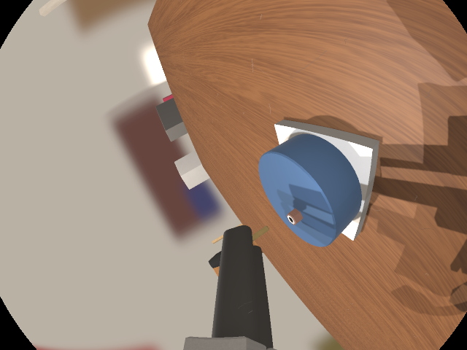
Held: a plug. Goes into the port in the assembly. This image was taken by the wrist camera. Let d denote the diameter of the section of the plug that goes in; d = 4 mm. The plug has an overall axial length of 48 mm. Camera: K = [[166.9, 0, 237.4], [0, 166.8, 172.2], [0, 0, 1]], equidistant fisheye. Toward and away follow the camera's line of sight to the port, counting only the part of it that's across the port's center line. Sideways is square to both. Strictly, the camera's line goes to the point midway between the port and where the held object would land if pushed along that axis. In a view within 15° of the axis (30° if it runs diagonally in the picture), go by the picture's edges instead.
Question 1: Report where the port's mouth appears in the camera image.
[291, 219]

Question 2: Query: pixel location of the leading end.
[267, 227]

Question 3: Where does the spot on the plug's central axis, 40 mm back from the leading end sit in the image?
[220, 259]

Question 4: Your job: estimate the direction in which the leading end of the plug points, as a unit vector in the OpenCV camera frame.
[0.83, -0.50, 0.23]

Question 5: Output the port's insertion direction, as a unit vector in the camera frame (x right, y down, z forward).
[0.84, -0.49, 0.24]

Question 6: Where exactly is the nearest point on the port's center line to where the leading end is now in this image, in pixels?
[273, 232]

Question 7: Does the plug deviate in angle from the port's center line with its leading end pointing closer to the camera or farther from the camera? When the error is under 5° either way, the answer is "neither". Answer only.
neither

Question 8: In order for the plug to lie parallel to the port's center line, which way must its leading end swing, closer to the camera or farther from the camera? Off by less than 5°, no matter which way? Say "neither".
neither

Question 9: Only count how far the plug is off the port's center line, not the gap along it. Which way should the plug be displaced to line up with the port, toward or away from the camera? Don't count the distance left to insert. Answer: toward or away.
toward

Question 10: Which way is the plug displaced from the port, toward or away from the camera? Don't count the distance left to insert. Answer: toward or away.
away

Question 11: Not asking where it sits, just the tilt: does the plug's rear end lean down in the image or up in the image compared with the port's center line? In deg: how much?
down, 1°

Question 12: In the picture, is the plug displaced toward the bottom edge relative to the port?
No

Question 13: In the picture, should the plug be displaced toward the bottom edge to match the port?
Yes
